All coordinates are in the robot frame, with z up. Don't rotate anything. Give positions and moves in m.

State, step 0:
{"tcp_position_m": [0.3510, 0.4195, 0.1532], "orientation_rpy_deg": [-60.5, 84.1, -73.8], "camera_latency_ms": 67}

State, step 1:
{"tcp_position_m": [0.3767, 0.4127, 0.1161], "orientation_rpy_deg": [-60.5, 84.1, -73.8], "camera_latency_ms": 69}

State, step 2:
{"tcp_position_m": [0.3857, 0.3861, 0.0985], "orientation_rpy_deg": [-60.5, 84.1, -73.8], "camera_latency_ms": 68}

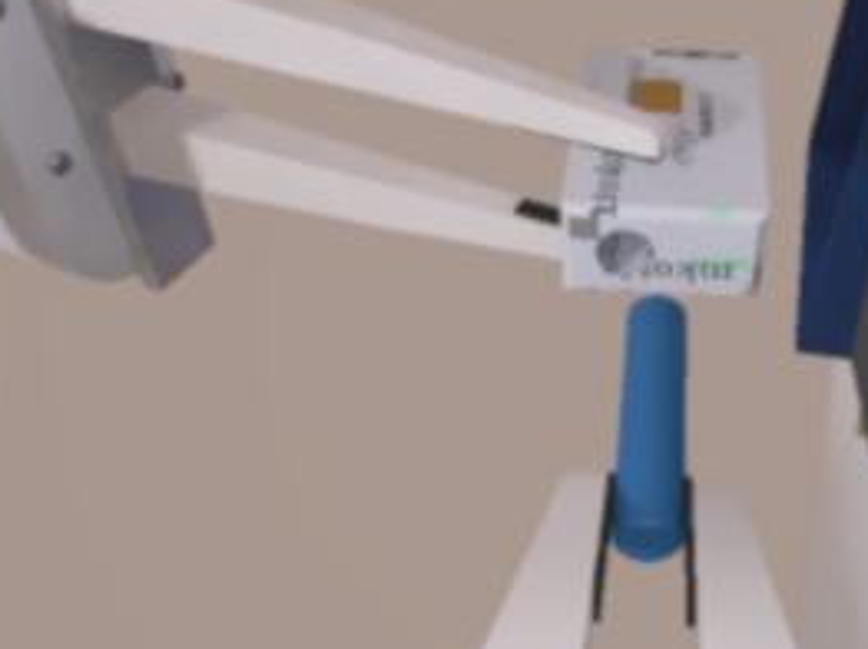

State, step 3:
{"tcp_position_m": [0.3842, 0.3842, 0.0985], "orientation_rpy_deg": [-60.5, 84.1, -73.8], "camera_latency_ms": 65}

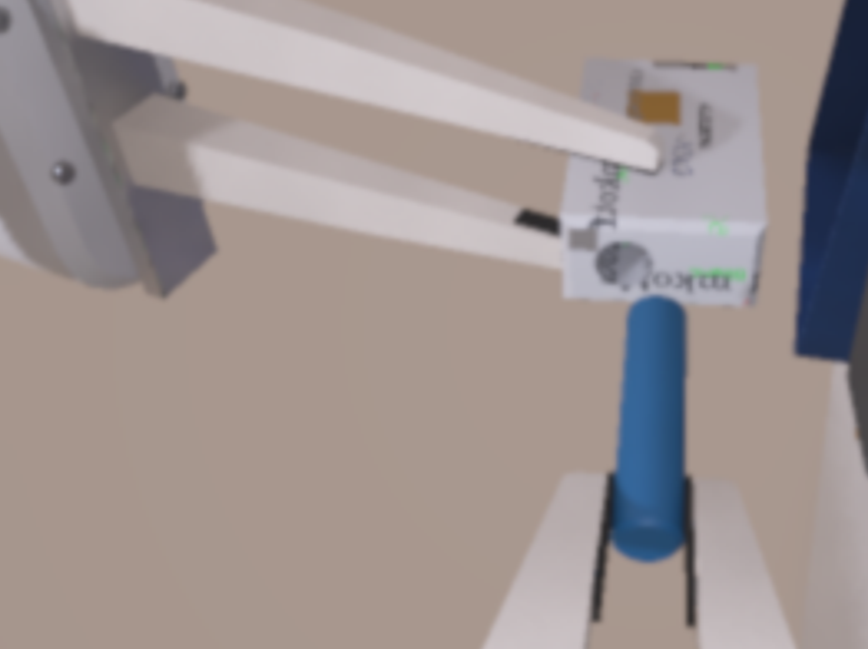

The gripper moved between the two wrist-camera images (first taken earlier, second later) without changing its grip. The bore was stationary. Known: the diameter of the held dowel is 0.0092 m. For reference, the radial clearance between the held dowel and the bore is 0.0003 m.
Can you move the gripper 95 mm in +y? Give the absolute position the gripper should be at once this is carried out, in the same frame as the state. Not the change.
[0.3842, 0.4792, 0.0985]

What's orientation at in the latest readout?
[-60.5, 84.1, -73.8]
